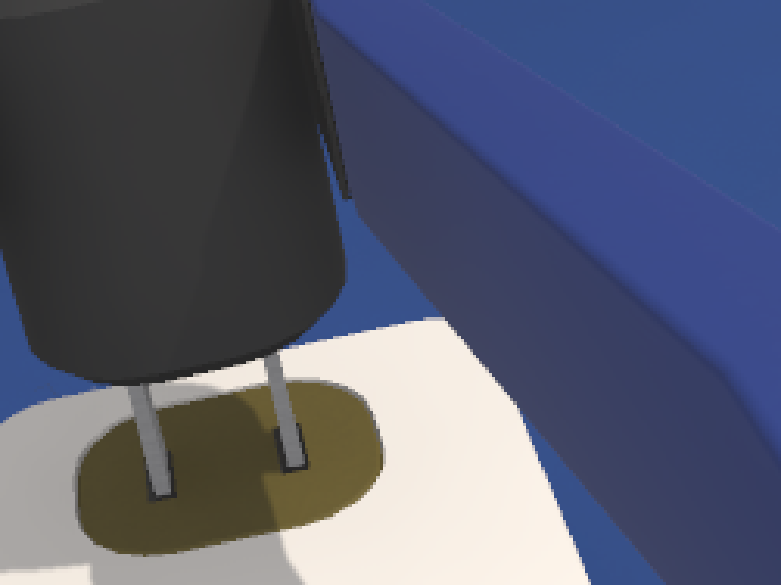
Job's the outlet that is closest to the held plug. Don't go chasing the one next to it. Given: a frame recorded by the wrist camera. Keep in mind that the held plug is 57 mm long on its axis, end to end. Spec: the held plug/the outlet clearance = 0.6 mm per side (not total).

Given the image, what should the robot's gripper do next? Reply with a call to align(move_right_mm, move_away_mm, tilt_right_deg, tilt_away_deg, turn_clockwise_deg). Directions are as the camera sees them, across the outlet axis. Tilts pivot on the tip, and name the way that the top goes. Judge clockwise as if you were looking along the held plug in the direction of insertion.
align(-0.2, 0.5, 0, 0, 0)
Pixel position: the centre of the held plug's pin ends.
(227, 463)
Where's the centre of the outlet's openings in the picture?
(225, 462)
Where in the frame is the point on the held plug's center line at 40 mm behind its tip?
(133, 90)
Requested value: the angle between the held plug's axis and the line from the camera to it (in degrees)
55°
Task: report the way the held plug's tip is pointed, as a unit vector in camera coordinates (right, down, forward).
[0.24, 0.90, 0.38]
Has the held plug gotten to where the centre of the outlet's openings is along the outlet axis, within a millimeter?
Yes
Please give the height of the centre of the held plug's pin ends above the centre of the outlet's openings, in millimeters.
0.2 mm
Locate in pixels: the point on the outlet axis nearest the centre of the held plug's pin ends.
(225, 460)
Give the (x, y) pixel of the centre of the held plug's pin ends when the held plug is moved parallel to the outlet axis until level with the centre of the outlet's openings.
(227, 464)
